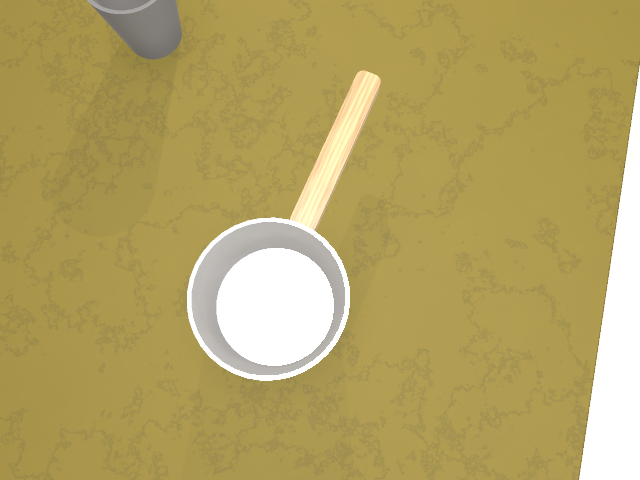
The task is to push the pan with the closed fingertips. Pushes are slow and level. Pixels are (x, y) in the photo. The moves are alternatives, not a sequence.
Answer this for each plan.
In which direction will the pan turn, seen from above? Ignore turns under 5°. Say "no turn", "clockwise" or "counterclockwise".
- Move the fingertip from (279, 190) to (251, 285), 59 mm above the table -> counterclockwise
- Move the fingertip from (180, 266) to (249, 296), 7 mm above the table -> counterclockwise
